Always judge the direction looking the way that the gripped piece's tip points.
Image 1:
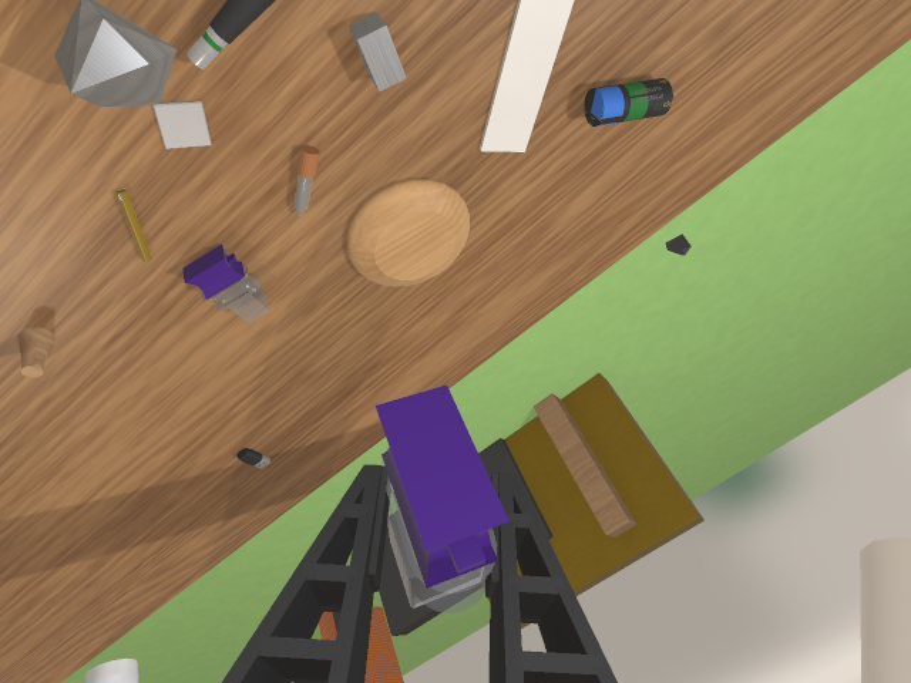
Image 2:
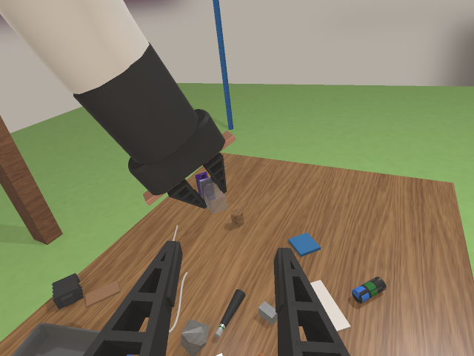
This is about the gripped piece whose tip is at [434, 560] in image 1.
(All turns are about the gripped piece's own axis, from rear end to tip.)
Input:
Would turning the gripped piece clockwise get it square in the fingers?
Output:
Yes
